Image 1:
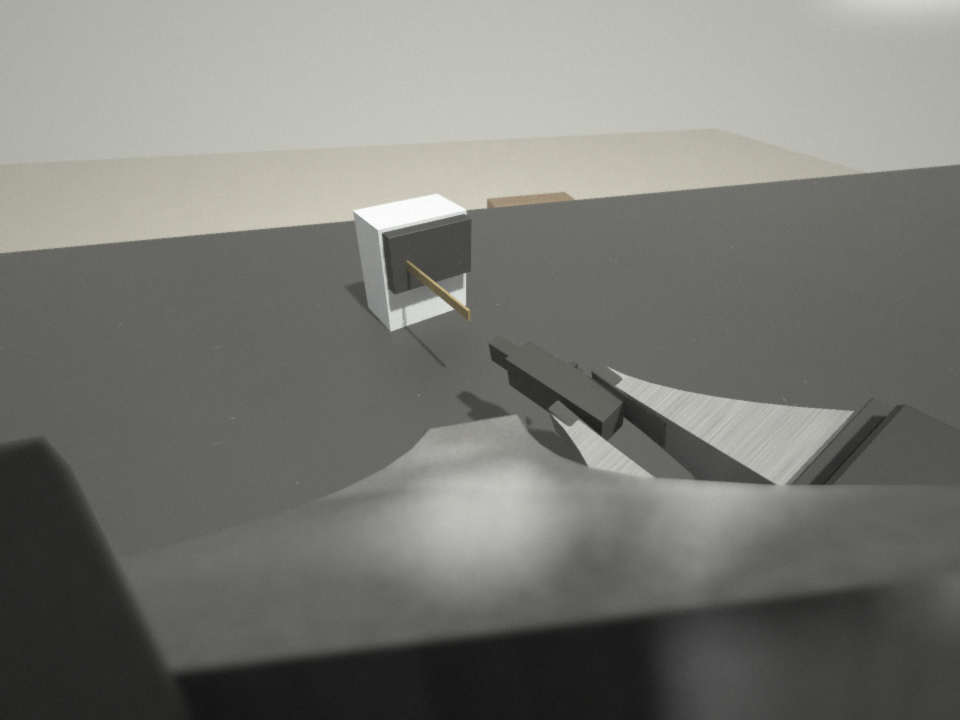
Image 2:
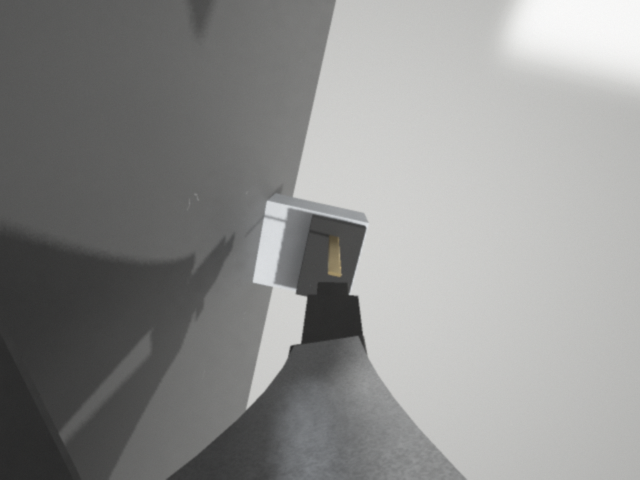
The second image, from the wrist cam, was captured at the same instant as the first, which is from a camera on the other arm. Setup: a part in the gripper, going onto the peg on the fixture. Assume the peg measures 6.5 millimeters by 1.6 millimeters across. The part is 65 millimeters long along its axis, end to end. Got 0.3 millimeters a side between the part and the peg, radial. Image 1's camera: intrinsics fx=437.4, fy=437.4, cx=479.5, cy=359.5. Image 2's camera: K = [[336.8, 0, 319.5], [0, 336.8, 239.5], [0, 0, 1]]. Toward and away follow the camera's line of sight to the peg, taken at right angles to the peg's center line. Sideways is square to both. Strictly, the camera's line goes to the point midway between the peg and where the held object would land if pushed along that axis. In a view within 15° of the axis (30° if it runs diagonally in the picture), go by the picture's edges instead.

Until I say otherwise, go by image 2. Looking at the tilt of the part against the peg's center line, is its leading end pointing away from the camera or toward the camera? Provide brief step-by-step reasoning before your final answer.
If it were straight, the part would be seen about 24° from end-on
It's seen about 31° from end-on
Its back end leans 31 - 24 = 7° away from the camera, so its leading end points toward the camera
=> toward
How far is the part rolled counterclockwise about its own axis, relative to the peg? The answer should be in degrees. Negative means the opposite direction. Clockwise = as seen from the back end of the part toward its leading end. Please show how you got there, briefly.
Across its leading end, its midline runs from (317, 289) to (347, 289)
Matched to the peg, that would run from (318, 286) to (347, 292)
So it's rolled about 12° counterclockwise
=> +12
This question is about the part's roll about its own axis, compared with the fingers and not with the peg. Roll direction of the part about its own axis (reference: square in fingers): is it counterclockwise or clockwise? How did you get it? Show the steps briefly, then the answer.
Across its leading end, its midline runs from (317, 289) to (347, 289)
Square in the fingers, that would run from (318, 291) to (347, 287)
So it's rolled about 11° clockwise
=> clockwise
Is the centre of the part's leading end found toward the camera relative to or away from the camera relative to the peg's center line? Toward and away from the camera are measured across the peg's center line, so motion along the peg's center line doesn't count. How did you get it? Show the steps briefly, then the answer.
Image 2: leading end at (332, 289), peg at (334, 274)
Image 1: leading end at (494, 347), peg at (469, 315)
Let g be the gap along the axis, d the offset away from image 2's camera, and s the offset to the right in image 2
s ≈ -0.8 mm
In image 2 it looks 6.0 mm out along the axis: 0.37 g + 0.93 d + 0.01 s = 6.0
In image 1 it looks 18.5 mm out along the axis: 0.72 g + 0.32 d - 0.61 s = 18.5
Solving: g = 26.9 mm, d = -4.2 mm
=> toward
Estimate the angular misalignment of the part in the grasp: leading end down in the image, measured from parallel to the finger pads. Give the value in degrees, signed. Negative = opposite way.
-7
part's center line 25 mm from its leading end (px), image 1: (535, 373)
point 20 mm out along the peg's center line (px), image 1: (493, 334)
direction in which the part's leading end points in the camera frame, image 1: [-0.67, -0.46, 0.58]
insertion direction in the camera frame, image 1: [-0.58, -0.52, 0.63]
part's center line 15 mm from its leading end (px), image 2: (332, 312)
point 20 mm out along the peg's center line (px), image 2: (334, 292)
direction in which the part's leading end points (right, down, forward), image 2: [0.04, -0.39, 0.92]
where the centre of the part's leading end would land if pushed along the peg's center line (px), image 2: (332, 265)
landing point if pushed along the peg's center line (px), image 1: (462, 320)
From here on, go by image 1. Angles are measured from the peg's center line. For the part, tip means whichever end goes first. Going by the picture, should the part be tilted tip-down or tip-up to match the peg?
tip-up
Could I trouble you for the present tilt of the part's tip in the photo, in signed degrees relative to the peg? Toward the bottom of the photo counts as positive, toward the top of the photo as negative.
+6°
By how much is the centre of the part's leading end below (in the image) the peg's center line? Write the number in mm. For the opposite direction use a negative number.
+4.1
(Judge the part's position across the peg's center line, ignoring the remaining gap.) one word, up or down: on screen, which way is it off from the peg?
down
